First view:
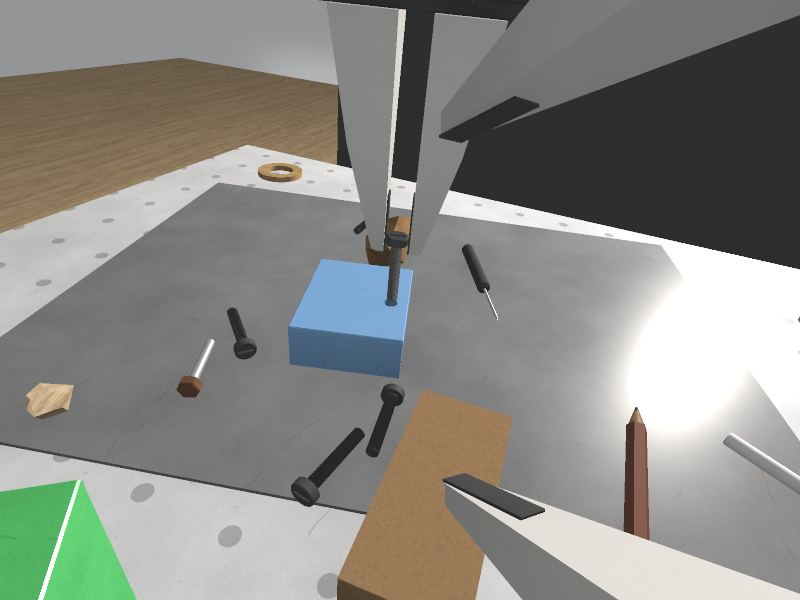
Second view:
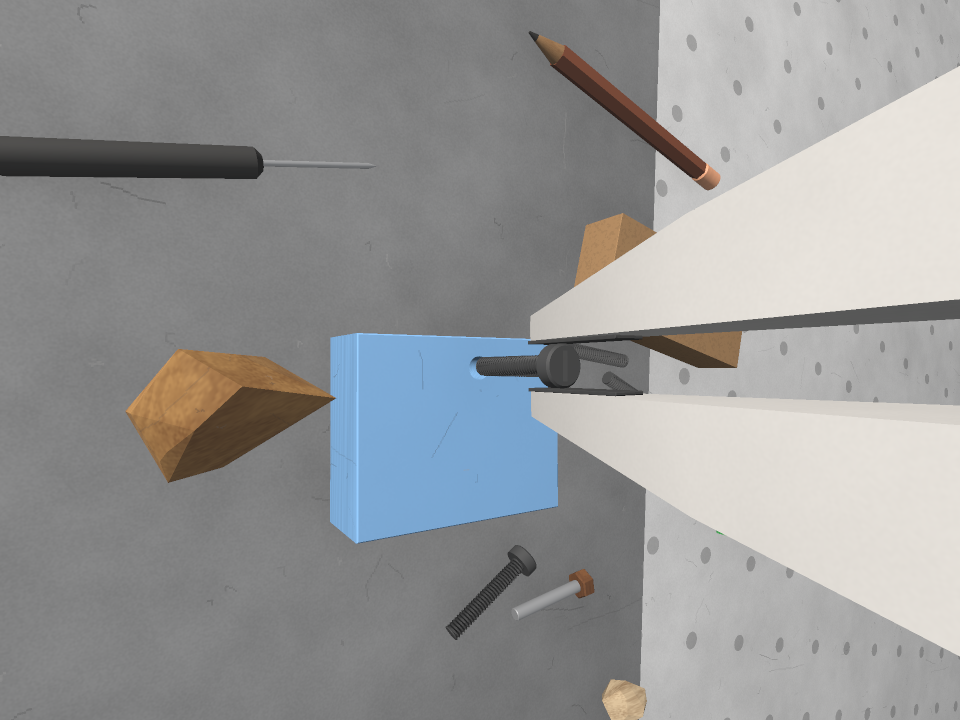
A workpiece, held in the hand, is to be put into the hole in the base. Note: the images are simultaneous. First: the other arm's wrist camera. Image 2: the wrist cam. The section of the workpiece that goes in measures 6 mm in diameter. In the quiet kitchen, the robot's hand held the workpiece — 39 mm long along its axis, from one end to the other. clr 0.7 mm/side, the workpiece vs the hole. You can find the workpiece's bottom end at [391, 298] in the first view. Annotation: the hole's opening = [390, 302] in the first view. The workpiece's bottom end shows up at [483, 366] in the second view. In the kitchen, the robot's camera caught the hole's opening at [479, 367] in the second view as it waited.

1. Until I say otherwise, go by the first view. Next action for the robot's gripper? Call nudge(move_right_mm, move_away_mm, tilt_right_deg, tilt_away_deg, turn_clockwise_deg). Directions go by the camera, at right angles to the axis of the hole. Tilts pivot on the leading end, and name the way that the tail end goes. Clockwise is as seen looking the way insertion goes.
nudge(-0.5, -0.2, 0, 0, 0)

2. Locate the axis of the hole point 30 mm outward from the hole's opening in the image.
[395, 255]

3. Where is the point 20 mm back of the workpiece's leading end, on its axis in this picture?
[394, 267]

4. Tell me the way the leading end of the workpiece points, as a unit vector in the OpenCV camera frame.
[-0.09, 0.83, 0.55]

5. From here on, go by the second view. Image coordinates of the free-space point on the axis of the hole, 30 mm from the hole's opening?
[538, 367]

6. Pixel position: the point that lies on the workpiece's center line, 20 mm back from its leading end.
[521, 366]

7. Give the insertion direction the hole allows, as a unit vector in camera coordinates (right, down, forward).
[-0.53, 0.02, 0.85]

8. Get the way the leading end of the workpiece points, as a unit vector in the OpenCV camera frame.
[-0.53, 0.02, 0.85]

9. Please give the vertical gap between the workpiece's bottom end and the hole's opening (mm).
2.7

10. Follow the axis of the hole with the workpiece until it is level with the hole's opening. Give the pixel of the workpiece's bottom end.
[478, 366]

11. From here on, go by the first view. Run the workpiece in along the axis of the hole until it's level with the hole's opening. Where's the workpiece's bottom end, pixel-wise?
[391, 302]
